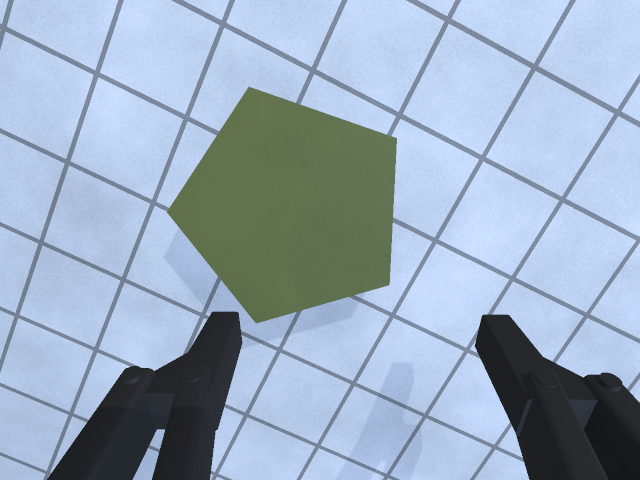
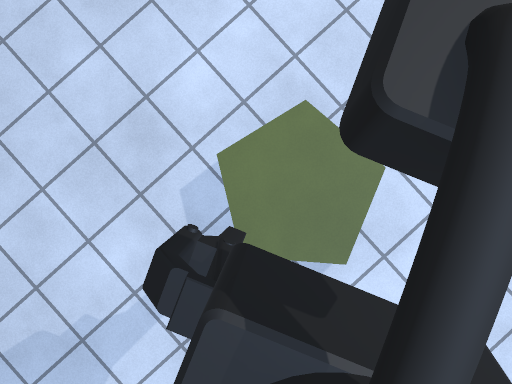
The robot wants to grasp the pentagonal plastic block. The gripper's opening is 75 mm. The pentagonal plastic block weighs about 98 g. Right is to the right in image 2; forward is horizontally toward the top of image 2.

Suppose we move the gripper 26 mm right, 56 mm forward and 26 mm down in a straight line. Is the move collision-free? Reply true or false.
false
